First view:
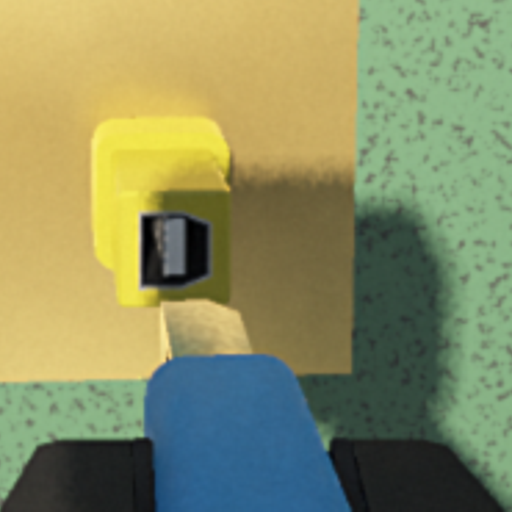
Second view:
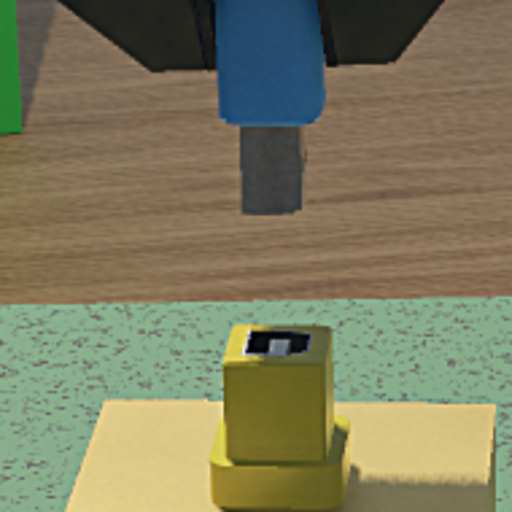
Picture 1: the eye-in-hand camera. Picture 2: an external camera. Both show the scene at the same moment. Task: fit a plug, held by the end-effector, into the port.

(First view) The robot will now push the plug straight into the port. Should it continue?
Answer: Yes. It's lined up and straight, so guide it straight in.
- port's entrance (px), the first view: (174, 250)
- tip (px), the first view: (198, 340)
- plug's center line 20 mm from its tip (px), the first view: (238, 493)
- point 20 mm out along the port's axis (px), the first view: (201, 352)
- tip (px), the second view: (274, 205)
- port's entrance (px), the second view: (278, 343)
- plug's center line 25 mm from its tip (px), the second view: (269, 8)
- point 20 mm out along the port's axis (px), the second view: (273, 190)
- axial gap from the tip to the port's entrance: 18.1 mm
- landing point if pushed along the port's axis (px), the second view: (278, 343)
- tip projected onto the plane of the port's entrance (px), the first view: (175, 250)
